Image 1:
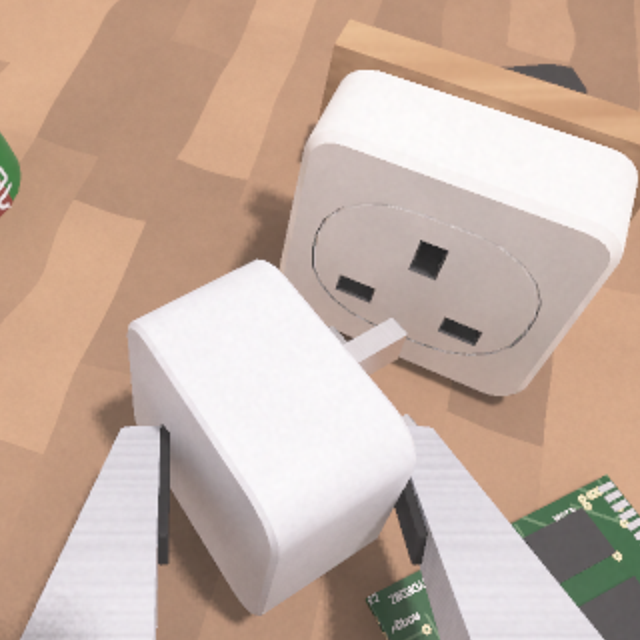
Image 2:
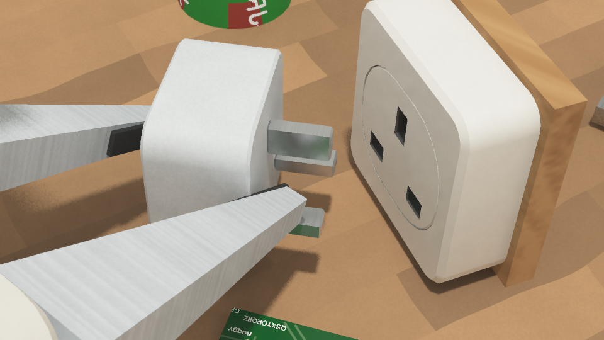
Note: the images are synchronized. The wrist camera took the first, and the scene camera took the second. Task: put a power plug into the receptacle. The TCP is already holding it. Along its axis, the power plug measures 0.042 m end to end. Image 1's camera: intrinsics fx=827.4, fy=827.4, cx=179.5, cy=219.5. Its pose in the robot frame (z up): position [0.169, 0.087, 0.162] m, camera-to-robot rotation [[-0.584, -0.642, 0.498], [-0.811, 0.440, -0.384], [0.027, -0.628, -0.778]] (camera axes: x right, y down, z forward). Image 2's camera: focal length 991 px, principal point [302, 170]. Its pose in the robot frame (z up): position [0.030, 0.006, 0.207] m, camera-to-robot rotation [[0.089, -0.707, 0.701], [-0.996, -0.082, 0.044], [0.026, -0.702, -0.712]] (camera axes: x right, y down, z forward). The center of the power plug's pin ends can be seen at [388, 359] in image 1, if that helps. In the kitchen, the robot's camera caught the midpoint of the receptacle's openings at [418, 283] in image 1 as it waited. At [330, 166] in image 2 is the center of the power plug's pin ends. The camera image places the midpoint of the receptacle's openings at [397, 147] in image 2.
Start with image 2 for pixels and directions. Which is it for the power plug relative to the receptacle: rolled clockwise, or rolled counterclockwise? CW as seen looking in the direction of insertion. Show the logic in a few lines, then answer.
Across its leading end, its midline runs from [329, 198] to [332, 132]
Matched to the receptacle, that would run from [329, 197] to [332, 133]
So it's rolled about 2° counterclockwise
So: counterclockwise
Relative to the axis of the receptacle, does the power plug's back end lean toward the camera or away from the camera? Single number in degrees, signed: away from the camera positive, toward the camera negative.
23
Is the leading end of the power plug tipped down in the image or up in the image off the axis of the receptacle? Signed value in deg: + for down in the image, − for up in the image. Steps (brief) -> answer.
Leading end at [330, 166]
30 mm back along its center line: [214, 151]
If it were straight, that would be at [217, 197]
The difference has a component of 47.0 px up in the image
At about 4.03 px/mm, that's 47.0 / 4.03 = 11.7 mm
Its back end leans asin(11.7 / 30) = 23° that way, so its leading end points down in the image
So: 23
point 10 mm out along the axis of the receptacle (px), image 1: [402, 322]
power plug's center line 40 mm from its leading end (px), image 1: [201, 468]
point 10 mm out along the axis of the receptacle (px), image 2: [362, 157]
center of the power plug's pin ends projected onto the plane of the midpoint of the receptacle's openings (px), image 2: [397, 147]
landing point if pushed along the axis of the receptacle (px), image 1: [418, 283]
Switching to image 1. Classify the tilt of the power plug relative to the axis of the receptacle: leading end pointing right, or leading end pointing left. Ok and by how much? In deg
right, 32 degrees
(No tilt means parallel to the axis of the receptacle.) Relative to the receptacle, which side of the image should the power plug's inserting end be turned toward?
Left
